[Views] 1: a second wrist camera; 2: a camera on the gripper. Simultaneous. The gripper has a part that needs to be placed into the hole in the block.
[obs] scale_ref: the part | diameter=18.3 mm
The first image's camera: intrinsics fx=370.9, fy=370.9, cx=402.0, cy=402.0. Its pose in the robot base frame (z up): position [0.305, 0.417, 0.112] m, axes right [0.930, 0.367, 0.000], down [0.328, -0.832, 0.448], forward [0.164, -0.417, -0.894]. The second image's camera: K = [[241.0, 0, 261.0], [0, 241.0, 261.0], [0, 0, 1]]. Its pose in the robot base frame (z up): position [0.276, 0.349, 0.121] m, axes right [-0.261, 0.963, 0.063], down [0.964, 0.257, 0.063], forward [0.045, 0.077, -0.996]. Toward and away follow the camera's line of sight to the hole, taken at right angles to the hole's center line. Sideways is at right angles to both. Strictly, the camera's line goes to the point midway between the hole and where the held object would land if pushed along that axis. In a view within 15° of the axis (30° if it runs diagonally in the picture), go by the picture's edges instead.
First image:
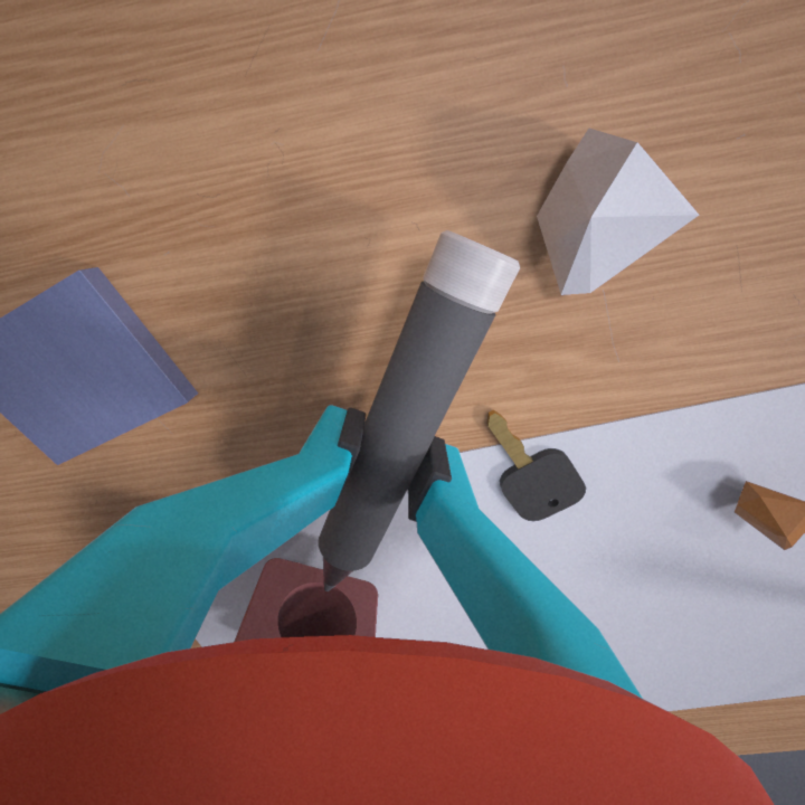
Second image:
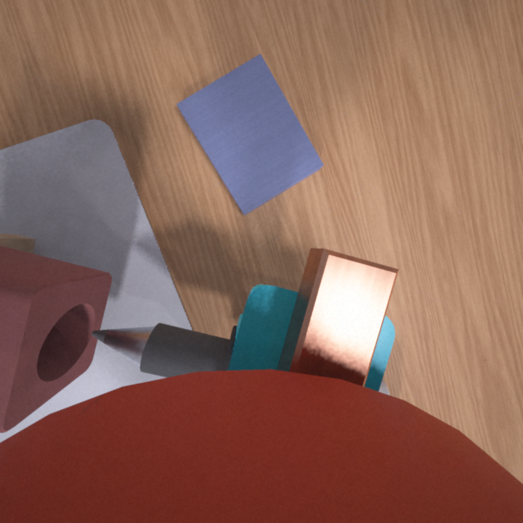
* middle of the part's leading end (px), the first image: [326, 589]
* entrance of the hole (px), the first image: [318, 618]
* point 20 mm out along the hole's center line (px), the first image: [336, 579]
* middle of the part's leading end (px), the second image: [93, 333]
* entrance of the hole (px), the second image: [70, 340]
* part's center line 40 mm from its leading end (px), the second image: [196, 356]
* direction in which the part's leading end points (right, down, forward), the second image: [-0.96, -0.26, -0.08]
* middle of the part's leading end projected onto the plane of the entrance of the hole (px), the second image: [88, 331]
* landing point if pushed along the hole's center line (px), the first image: [325, 592]

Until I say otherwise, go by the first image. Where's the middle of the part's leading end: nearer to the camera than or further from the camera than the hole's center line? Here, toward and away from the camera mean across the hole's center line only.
further

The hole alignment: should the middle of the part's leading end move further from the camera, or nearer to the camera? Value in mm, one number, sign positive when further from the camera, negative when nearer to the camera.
-9.2

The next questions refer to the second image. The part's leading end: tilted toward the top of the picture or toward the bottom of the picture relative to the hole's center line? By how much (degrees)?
0°

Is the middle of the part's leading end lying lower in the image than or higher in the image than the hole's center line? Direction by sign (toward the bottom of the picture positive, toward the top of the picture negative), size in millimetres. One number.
-4.0

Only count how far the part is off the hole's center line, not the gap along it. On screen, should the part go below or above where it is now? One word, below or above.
below
